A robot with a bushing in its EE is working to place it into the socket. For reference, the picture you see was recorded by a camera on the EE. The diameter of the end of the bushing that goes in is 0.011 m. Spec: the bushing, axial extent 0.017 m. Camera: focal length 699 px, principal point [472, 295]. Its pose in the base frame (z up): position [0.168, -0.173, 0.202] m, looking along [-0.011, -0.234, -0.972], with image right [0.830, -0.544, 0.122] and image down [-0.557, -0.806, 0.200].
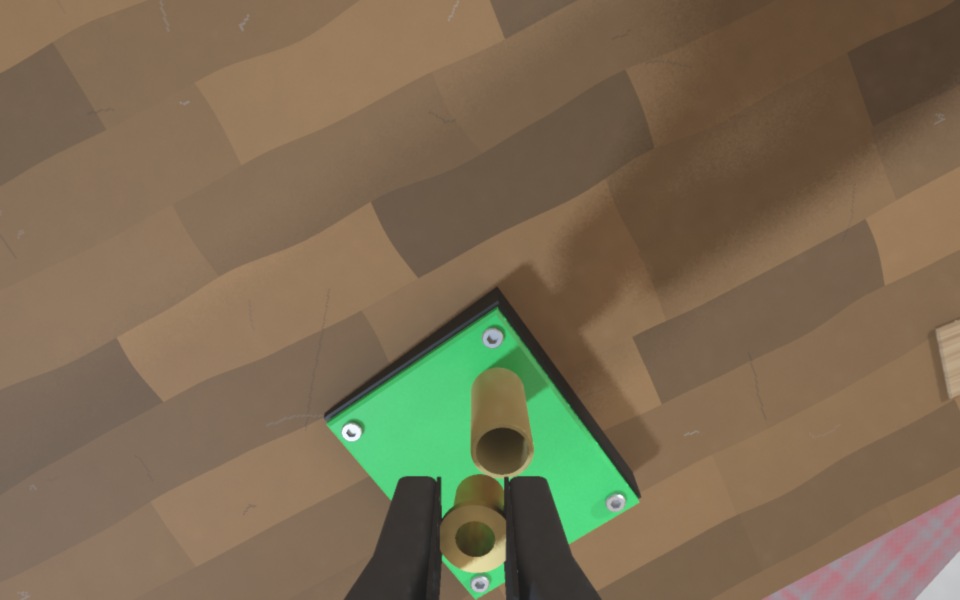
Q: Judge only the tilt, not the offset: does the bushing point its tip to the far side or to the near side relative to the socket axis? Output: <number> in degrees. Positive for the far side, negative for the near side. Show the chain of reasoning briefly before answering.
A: If it were straight, the bushing would be seen about 33° from end-on
It's seen about 29° from end-on
Its back end leans 33 - 29 = 4° to the near side, so its tip points to the far side
=> 4

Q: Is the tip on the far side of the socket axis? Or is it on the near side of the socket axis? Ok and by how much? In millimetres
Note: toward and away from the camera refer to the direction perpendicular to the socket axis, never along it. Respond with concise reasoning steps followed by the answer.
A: Tip at [480, 497], socket at [502, 451]
Gap along the axis ≈ 13.3 mm
Pushed straight in, it lands at [479, 465]
Its miss has a component of 13.2 px to the far side
Scale that way ≈ 3.75 px/mm
Offset = 13.2 / 3.75 = 3.5 mm
=> 3.5 mm to the far side

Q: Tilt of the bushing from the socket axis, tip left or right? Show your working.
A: Tip at [480, 497]
10 mm back along its center line: [477, 521]
If it were straight, that would be at [480, 524]
The difference has a component of 3.3 px left
At about 4.84 px/mm, that's 3.3 / 4.84 = 0.7 mm
Its back end leans asin(0.7 / 10) = 4° that way, so its tip points right
=> Right

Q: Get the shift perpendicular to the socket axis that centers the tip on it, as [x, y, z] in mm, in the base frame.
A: [6.5, 0.3, 1.0]

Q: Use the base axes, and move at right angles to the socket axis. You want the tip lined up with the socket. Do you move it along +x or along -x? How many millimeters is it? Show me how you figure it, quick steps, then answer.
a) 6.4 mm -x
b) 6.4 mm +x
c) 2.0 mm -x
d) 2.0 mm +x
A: Move right ≈ 5.5 mm, along [0.86, -0.50, 0.13]
Move to the far side ≈ -3.5 mm, along [-0.49, -0.87, -0.08]
x: 5.5 × 0.86 + -3.5 × -0.49 = 6.4 mm
=> b

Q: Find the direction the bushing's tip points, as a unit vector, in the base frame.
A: [0.17, -0.09, -0.98]

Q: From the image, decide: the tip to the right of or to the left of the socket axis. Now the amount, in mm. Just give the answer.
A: 5.5 mm left
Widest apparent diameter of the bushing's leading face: 50 px
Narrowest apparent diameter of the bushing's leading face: 45 px
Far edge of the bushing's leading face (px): [481, 519]
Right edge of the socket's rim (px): [528, 450]
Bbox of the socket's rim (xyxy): [475, 427, 528, 474]
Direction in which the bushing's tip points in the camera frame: [0.07, -0.22, 0.97]
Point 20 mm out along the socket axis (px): [506, 499]
